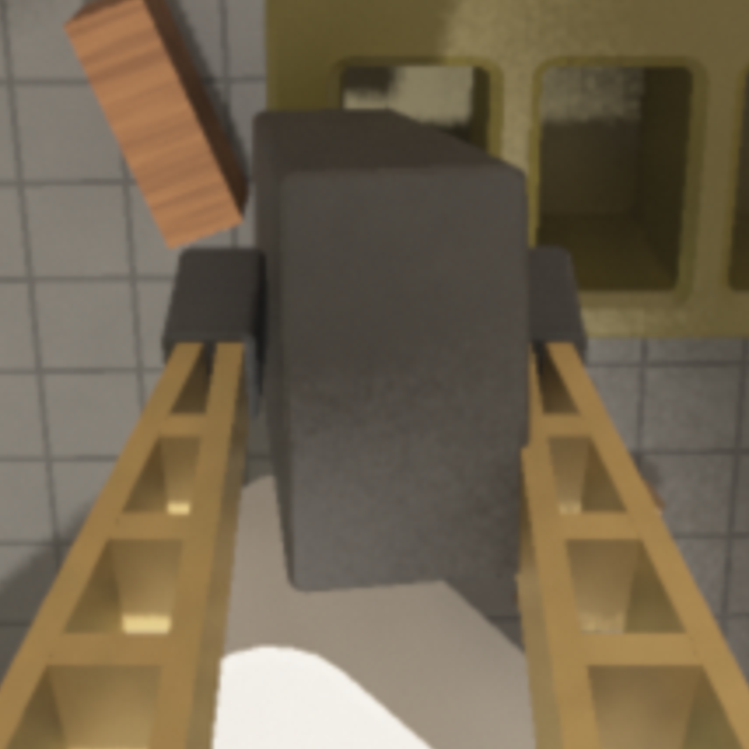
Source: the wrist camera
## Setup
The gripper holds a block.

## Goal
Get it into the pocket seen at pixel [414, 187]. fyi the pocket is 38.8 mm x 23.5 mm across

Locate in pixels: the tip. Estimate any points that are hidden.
(327, 231)
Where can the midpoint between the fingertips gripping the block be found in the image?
(374, 288)
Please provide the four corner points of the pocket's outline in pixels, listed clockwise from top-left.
(338, 69), (491, 69), (485, 298), (340, 298)
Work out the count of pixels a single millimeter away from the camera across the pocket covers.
5.9
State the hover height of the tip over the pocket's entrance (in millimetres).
7.1
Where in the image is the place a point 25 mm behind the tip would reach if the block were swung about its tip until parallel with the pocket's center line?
(320, 309)
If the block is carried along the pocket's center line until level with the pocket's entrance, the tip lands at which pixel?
(329, 213)
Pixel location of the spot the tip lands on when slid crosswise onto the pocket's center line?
(415, 204)
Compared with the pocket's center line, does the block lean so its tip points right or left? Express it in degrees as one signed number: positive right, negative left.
-7.8
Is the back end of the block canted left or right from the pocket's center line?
Right
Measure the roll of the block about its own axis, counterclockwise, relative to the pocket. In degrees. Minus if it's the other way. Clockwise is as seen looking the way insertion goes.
0.0
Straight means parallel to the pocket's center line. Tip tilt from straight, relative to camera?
14.0° away from the camera.
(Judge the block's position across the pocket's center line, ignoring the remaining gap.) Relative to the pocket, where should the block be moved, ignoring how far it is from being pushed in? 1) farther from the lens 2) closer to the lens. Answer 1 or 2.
2
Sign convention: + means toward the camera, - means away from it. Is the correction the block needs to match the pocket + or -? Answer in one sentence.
The correction is +.
